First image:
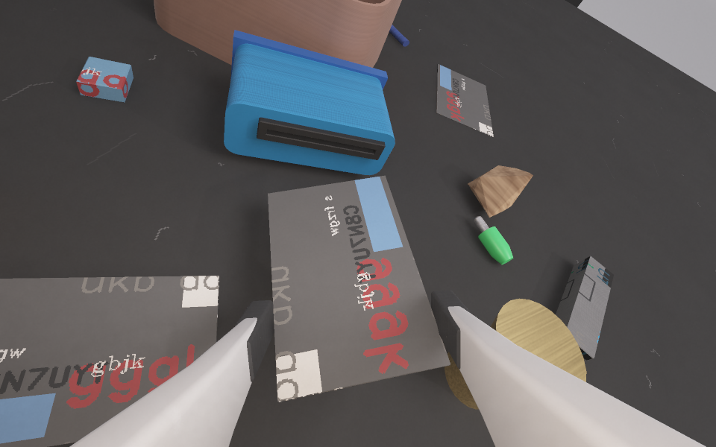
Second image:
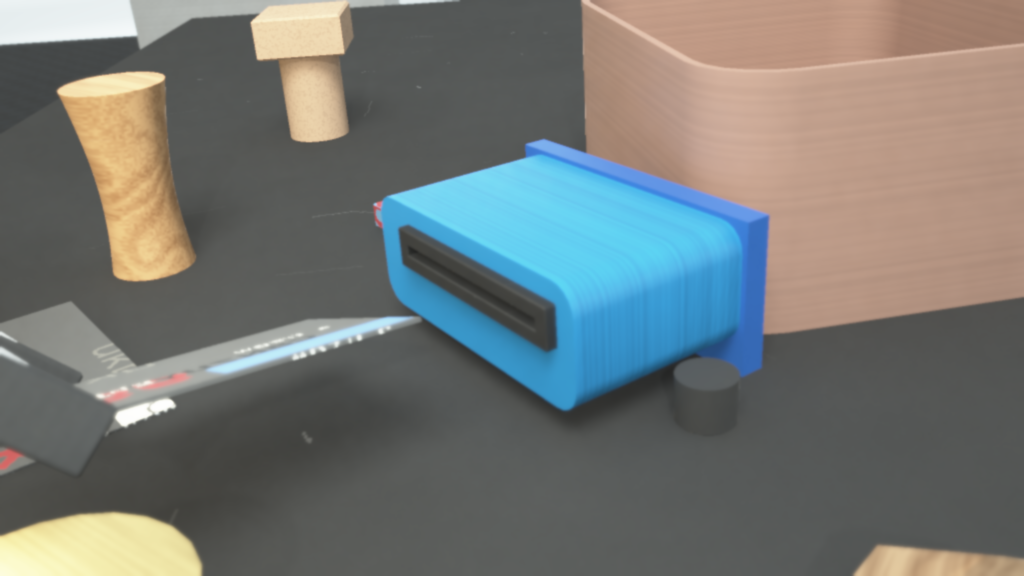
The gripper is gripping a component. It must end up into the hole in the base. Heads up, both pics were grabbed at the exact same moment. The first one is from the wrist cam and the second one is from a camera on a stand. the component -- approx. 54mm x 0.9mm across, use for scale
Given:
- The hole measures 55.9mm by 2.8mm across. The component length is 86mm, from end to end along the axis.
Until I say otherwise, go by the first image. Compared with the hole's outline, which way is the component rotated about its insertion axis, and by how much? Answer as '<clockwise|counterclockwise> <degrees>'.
counterclockwise 20
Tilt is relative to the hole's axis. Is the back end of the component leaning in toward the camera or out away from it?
toward
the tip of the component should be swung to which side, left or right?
right
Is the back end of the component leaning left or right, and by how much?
Right, 5°
